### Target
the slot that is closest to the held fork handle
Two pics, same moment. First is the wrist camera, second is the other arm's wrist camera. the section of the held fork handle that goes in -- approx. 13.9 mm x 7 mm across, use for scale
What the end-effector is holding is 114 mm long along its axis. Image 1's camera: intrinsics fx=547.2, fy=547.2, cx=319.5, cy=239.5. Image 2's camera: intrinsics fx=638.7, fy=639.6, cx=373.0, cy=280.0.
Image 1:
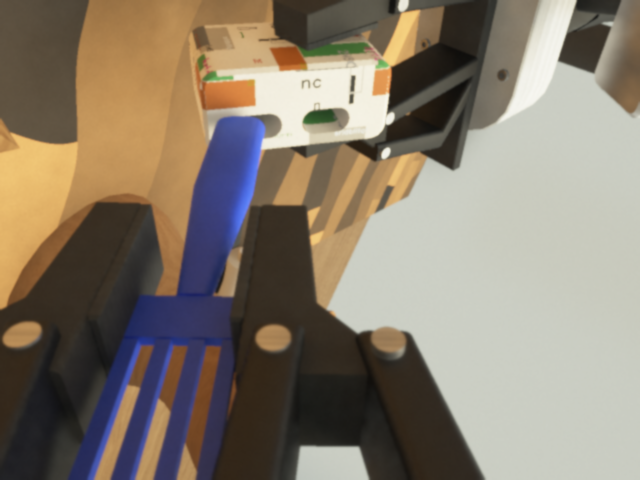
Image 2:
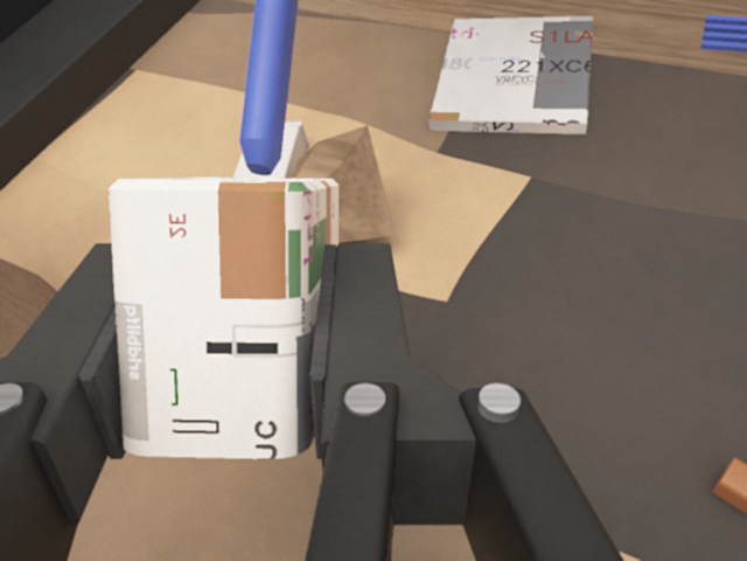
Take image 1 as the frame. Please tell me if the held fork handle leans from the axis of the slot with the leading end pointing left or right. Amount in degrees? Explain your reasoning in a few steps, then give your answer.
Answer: Leading end at x=241, y=122
50 mm back along its center line: x=215, y=219
If it were straight, that would be at x=277, y=229
The difference has a component of 54.2 px left
At about 4.58 px/mm, that's 54.2 / 4.58 = 11.8 mm
Its back end leans asin(11.8 / 50) = 14° that way, so its leading end points right
Answer: 14° right

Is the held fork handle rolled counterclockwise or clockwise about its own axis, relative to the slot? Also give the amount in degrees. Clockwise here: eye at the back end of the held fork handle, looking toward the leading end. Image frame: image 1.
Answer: 1° counterclockwise

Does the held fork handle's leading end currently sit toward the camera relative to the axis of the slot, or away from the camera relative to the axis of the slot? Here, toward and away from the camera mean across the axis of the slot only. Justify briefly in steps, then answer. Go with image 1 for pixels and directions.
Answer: Image 1: leading end at x=241, y=122, slot at x=257, y=127
Image 2: leading end at x=258, y=170, slot at x=238, y=178
Let g be the gap along the axis, d the offset away from image 1's camera, and s the offset to the right in image 1
s ≈ -3.8 mm
In image 1 it looks -2.7 mm out along the axis: 0.5 g + 0.86 d + 0.02 s = -2.7
In image 2 it looks 1.6 mm out along the axis: 1.0 g - 0.01 s = 1.6
Solving: g = 1.6 mm, d = -4.0 mm
Answer: Toward

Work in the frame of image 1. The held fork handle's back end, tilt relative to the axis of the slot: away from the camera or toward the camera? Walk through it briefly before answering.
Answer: Leading end at x=241, y=122
50 mm back along its center line: x=215, y=219
If it were straight, that would be at x=277, y=229
The difference has a component of 24.6 px toward the camera
At about 3.55 px/mm, that's 24.6 / 3.55 = 6.9 mm
Its back end leans asin(6.9 / 50) = 8° that way, so its leading end points away from the camera
Answer: Toward
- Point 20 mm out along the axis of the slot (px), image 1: x=270, y=163
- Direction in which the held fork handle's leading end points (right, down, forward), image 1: [0.00, -0.59, 0.81]
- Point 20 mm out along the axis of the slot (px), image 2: x=236, y=66
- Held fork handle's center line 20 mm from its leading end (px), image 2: x=269, y=71
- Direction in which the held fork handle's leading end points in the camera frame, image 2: [-0.09, 0.99, -0.10]
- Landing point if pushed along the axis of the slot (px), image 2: x=259, y=178
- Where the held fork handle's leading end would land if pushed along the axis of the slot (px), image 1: x=241, y=120

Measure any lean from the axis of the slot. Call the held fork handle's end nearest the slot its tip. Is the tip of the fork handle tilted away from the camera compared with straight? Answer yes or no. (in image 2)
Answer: no

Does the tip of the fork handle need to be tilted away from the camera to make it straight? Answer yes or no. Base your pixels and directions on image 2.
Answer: yes
